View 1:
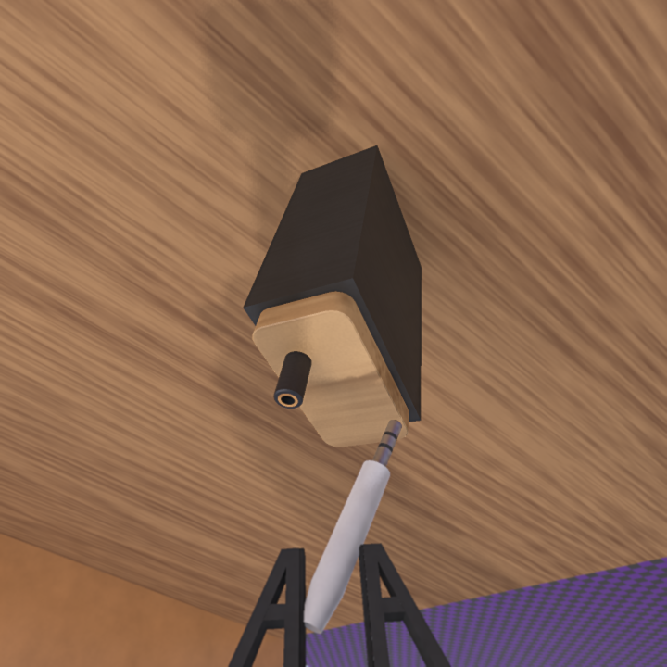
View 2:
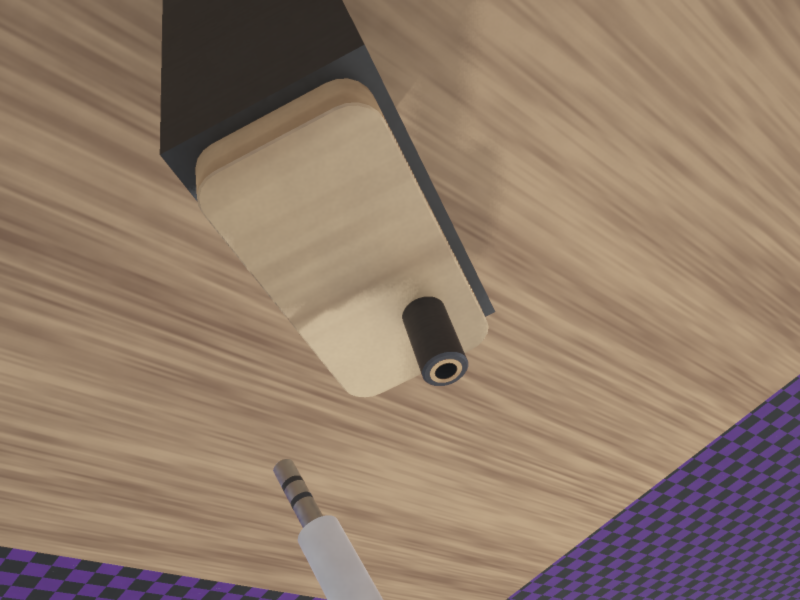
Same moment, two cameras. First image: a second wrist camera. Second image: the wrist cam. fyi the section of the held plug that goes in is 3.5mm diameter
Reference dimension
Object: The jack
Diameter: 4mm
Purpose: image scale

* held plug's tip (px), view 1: (396, 422)
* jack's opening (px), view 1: (287, 400)
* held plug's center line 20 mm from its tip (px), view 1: (367, 492)
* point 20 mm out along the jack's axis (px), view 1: (270, 463)
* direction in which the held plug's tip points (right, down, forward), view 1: [0.41, -0.64, 0.65]
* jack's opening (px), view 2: (445, 370)
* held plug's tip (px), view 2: (282, 464)
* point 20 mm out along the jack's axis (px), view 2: (482, 465)
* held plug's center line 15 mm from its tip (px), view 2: (320, 536)
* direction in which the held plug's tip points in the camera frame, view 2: [-0.49, -0.56, 0.67]
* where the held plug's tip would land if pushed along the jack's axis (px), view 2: (276, 425)
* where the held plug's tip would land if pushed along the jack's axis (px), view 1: (397, 397)

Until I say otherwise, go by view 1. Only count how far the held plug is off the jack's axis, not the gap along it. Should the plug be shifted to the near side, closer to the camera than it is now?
No

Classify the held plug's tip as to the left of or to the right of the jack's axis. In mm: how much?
28.9 mm right

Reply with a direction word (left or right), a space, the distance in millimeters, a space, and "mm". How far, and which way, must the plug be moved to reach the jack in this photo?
left 28.9 mm

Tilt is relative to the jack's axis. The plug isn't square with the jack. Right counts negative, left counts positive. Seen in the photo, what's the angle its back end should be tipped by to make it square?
-16°

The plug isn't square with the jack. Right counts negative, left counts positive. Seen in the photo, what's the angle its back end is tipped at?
16°
